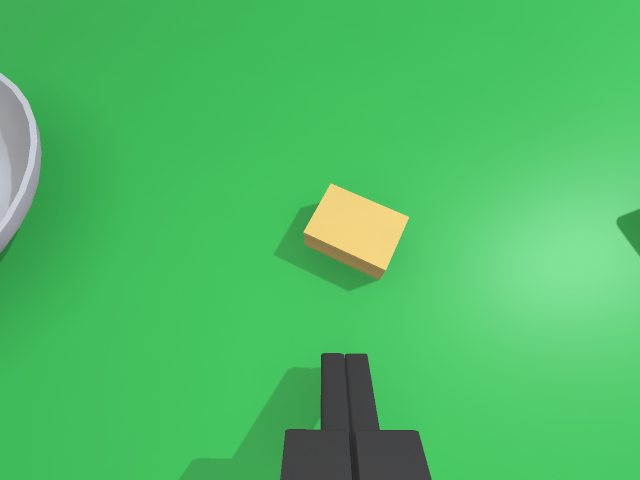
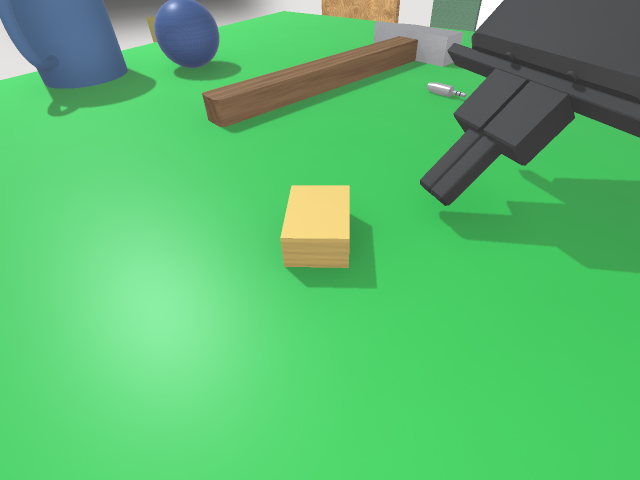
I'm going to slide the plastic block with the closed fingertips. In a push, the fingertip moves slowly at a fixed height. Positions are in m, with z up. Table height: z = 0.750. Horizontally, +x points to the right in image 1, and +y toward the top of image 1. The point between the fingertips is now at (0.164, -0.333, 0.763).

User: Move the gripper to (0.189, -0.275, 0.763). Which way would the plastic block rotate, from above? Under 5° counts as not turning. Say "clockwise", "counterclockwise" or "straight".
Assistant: counterclockwise

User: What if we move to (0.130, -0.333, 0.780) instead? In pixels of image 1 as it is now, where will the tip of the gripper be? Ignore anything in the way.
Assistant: (253, 357)

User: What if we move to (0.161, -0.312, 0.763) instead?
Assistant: (333, 310)

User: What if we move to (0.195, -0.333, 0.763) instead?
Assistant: (415, 358)

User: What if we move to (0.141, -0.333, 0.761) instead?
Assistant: (288, 358)

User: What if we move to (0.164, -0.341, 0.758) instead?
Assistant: (343, 380)
